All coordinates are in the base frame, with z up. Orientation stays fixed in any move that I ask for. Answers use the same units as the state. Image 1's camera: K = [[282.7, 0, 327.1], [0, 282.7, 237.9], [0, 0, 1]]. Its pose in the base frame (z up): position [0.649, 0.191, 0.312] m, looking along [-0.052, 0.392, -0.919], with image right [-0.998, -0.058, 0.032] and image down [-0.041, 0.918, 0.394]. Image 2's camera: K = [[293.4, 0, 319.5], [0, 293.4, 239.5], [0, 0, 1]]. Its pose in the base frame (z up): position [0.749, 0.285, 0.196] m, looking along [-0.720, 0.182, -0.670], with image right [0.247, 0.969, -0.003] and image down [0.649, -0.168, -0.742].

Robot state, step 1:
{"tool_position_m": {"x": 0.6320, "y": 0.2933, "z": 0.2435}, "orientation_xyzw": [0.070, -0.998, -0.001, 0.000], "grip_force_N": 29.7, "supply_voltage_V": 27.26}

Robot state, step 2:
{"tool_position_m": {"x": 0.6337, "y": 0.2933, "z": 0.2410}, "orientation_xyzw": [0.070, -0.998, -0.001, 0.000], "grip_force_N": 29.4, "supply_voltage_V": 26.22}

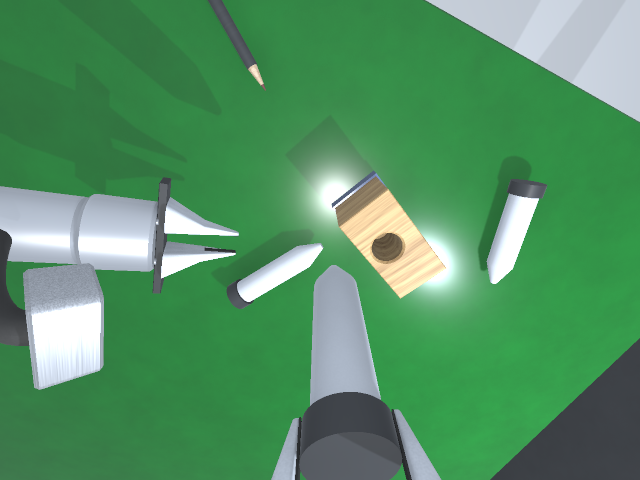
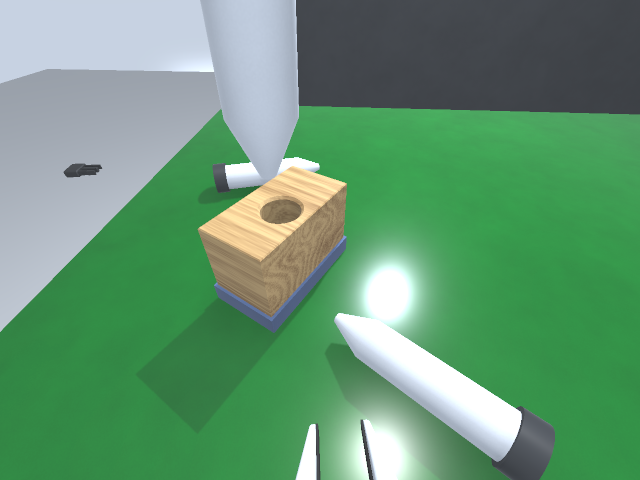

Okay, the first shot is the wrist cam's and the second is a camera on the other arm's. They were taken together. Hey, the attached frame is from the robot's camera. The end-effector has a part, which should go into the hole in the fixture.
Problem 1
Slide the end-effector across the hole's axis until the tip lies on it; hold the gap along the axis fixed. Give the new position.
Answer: {"x": 0.5794, "y": 0.3014, "z": 0.2410}

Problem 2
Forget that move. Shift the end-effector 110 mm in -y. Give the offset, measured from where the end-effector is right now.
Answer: {"x": 0.0000, "y": -0.1100, "z": 0.0000}

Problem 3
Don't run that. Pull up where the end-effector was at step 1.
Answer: {"x": 0.6320, "y": 0.2933, "z": 0.2435}
